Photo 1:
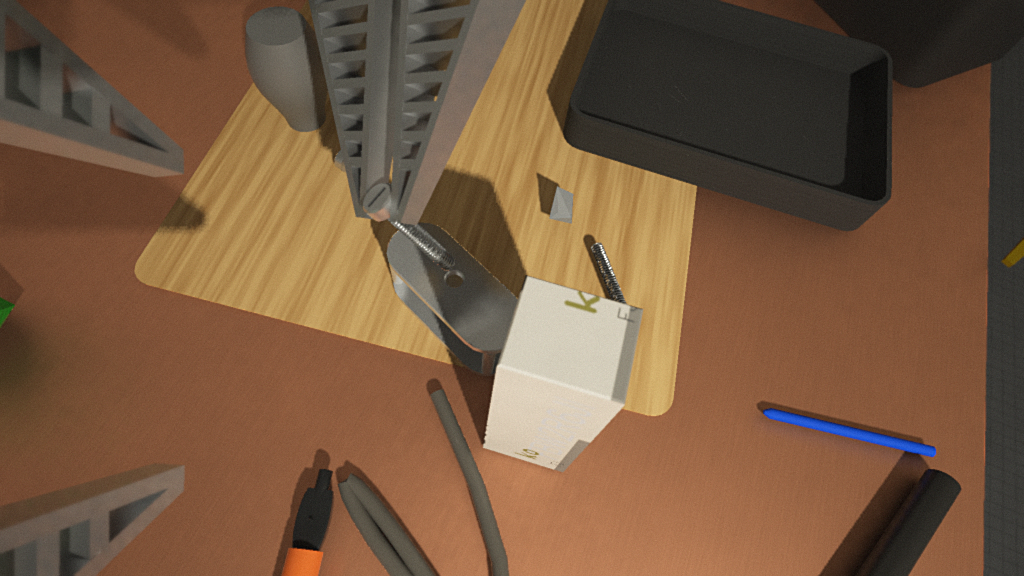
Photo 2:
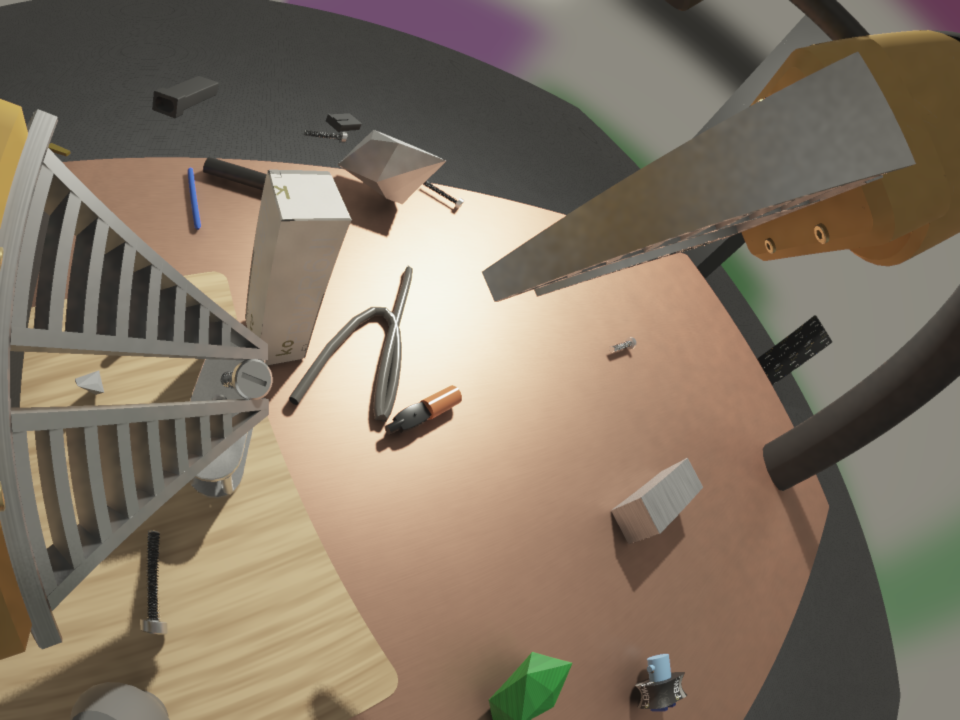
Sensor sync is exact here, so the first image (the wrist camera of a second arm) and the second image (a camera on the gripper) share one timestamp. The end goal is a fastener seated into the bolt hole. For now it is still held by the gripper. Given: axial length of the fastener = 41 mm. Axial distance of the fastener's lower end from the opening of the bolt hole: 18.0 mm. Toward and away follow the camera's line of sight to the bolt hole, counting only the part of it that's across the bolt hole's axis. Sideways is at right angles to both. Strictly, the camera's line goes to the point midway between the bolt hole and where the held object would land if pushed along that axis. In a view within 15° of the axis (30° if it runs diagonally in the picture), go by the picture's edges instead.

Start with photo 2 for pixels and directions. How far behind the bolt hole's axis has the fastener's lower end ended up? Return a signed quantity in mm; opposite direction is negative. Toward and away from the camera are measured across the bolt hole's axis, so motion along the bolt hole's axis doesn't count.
0.2
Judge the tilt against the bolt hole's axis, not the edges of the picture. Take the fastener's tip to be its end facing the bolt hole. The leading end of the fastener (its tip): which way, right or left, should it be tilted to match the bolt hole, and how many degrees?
Right, 10°
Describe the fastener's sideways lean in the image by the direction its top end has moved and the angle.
Right, 10°
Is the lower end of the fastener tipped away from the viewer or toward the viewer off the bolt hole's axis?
away
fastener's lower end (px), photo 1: (449, 264)
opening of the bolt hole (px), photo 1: (454, 278)
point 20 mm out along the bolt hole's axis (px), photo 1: (453, 252)
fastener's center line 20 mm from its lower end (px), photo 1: (416, 234)
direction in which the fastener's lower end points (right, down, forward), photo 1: [0.45, 0.46, 0.76]
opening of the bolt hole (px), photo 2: (219, 403)
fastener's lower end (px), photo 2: (227, 379)
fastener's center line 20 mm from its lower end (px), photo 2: (238, 379)
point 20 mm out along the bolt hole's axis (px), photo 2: (217, 377)
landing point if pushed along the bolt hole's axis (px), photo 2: (228, 402)
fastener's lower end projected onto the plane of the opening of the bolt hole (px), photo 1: (449, 287)
